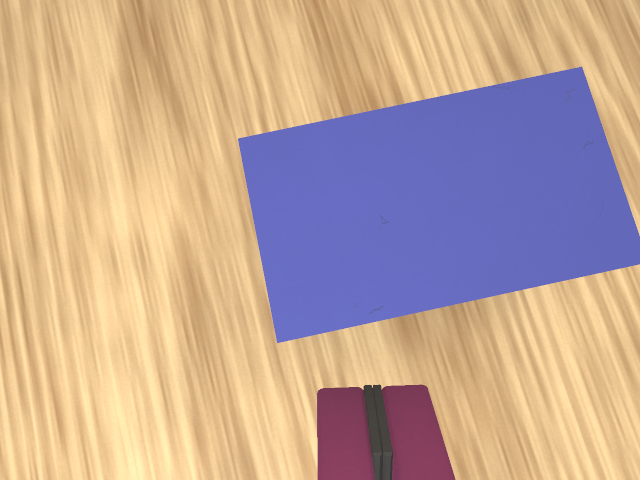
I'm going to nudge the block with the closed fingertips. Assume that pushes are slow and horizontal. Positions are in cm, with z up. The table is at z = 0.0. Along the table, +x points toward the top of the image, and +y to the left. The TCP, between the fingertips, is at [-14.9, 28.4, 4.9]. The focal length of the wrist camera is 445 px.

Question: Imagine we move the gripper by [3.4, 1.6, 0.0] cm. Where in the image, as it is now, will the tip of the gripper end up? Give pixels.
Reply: [308, 269]

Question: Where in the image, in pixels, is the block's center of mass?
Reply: [412, 223]

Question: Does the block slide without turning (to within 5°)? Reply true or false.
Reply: false

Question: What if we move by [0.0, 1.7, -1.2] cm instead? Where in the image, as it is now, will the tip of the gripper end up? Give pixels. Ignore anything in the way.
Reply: [306, 395]

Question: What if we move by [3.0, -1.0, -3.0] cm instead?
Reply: [391, 290]
